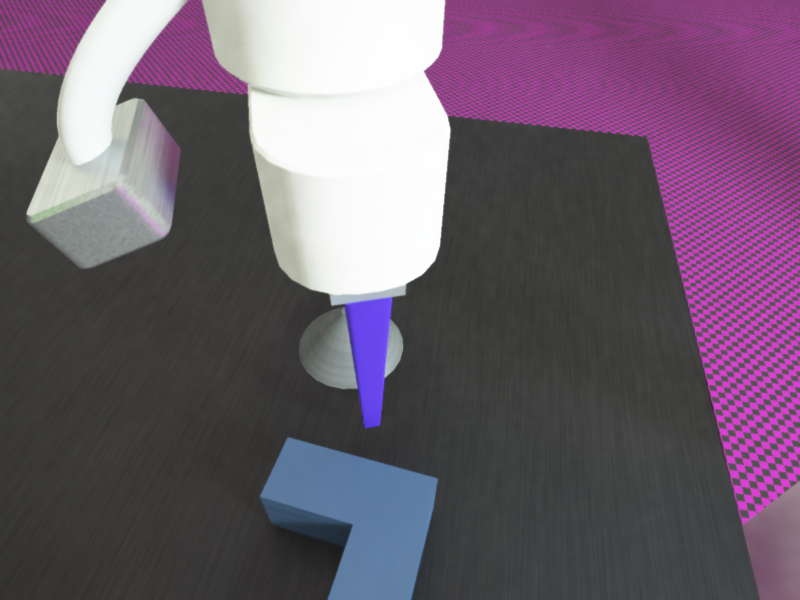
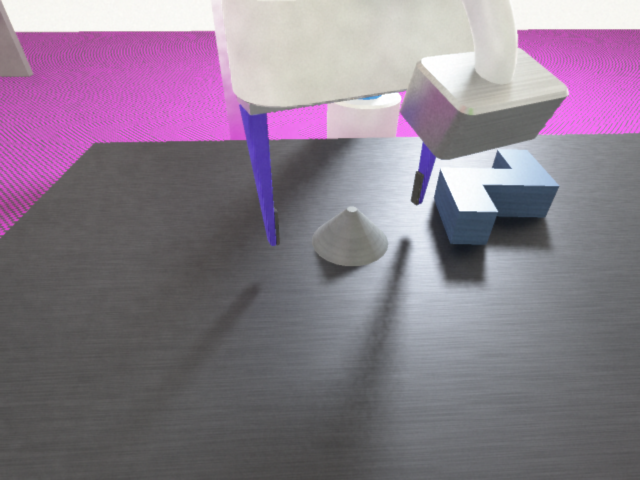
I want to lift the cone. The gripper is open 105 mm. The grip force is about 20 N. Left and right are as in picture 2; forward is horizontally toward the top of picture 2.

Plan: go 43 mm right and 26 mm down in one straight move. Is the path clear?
No
